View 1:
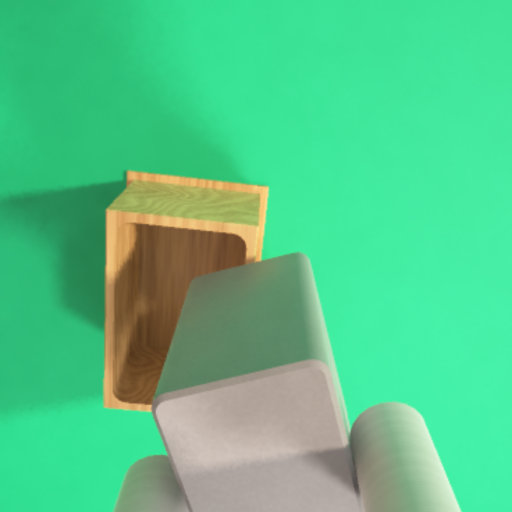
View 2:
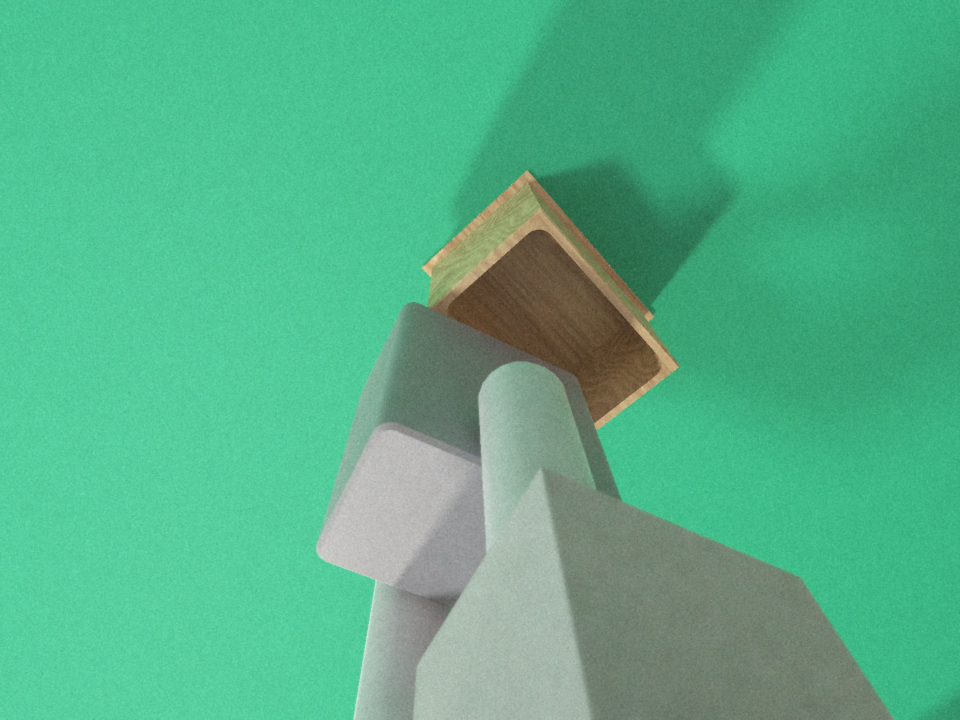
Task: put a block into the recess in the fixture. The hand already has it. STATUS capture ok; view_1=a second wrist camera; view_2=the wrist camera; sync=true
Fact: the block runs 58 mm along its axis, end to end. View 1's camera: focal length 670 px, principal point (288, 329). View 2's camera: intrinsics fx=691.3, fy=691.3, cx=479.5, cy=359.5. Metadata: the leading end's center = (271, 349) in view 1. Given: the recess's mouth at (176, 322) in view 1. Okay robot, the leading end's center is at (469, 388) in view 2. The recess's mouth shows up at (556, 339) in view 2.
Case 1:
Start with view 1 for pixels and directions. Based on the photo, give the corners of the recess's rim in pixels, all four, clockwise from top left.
(115, 220), (248, 235), (230, 412), (112, 401)

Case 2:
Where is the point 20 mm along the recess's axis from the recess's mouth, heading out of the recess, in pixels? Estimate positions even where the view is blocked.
(165, 359)

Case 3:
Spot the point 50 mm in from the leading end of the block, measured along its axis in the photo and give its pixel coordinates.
(272, 470)

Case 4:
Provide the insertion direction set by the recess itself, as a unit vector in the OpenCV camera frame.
[-0.03, -0.40, 0.92]

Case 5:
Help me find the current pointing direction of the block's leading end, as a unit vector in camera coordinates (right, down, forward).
[-0.03, -0.40, 0.92]

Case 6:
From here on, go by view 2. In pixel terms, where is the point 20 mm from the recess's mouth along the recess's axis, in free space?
(569, 375)

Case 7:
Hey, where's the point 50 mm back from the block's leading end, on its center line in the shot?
(473, 515)

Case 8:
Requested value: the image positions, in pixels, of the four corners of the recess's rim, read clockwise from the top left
(440, 311), (540, 222), (667, 366), (570, 441)

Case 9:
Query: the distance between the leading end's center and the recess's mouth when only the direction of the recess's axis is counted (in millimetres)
0.2 mm

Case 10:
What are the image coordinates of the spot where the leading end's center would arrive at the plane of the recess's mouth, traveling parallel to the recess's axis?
(469, 388)

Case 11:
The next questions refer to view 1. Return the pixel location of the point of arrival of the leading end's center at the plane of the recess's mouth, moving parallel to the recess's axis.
(271, 349)

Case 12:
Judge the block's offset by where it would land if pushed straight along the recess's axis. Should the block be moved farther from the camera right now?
No

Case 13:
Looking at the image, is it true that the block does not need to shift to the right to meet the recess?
Yes

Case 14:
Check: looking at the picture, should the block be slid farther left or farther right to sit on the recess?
Farther left

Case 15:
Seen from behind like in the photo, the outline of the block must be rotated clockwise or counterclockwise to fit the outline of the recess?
clockwise

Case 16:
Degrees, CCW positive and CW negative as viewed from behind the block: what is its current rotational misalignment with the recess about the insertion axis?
21°
